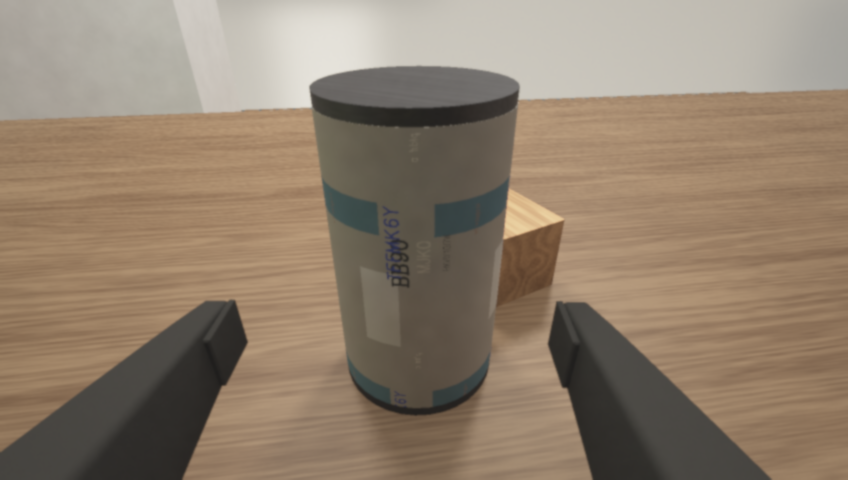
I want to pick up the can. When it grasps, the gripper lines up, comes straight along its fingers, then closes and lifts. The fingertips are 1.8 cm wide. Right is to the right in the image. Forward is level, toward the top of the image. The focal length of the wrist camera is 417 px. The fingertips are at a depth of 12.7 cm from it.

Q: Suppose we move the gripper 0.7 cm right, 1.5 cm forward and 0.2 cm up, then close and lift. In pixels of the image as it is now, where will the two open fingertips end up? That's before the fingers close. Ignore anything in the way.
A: (279, 285) and (562, 286)

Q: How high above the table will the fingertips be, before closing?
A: 6.3 cm

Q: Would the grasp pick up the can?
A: No.

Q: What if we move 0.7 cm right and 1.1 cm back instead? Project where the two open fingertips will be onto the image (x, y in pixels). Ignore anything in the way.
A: (253, 346) and (586, 348)

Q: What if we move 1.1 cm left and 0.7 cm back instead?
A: (193, 336) and (518, 338)

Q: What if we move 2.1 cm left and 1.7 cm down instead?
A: (190, 359) and (478, 361)

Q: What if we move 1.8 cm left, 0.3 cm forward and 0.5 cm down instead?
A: (193, 326) and (490, 327)

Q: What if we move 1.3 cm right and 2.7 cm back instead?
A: (254, 396) and (633, 399)

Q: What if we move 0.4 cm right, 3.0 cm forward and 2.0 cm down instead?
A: (291, 308) and (532, 309)

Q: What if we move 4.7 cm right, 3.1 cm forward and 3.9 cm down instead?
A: (404, 340) and (631, 341)
